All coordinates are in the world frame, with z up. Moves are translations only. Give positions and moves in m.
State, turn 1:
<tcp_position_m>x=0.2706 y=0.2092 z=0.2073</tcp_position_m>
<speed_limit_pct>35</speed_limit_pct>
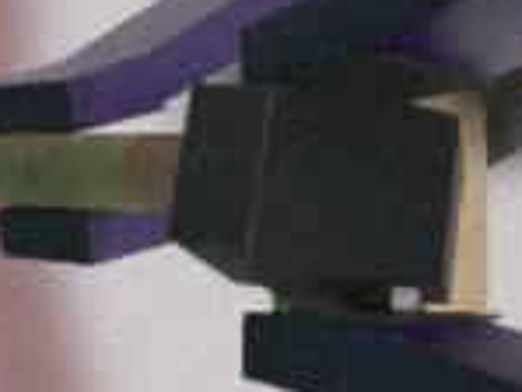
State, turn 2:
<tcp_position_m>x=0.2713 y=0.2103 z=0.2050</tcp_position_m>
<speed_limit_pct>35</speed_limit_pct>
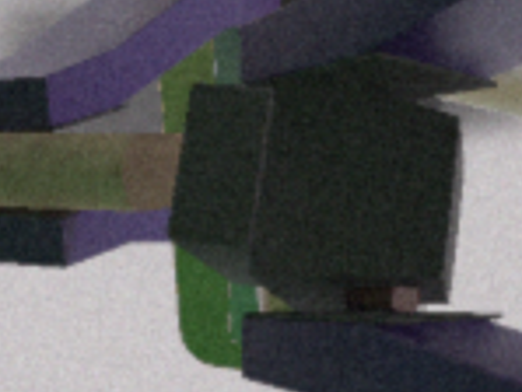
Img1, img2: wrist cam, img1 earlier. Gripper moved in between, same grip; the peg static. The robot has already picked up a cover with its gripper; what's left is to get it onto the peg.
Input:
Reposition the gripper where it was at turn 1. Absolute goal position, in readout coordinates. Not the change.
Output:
x=0.2706 y=0.2092 z=0.2073
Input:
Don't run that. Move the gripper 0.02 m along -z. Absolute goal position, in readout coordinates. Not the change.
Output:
x=0.2713 y=0.2103 z=0.1850
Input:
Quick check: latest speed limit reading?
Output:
35%
